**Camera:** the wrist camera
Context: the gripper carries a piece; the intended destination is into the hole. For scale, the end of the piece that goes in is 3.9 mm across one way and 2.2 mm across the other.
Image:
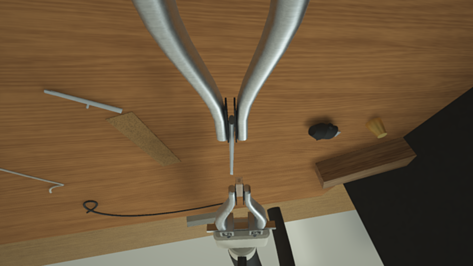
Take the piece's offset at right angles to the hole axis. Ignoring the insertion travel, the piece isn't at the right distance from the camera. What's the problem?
It's too close to the camera.

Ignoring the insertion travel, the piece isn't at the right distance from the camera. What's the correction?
Move it farther from the camera.

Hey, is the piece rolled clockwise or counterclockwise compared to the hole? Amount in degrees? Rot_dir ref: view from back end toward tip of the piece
Unclear from this view: probably between 36° clockwise and 22° counterclockwise. A closer look or another angle would help.

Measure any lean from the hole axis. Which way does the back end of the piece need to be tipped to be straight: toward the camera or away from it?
The back end needs to be tipped away from the camera.

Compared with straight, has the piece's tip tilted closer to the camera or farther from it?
Farther from the camera.

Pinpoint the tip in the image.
[231, 173]

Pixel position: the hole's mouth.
[239, 180]

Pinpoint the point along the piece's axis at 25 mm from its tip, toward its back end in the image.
[231, 156]

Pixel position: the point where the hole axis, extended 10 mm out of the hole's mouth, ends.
[238, 174]

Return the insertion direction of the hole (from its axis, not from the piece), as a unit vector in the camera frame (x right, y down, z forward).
[0.03, 0.66, 0.75]

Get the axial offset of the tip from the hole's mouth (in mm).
19

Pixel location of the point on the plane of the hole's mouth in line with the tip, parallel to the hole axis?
[232, 184]
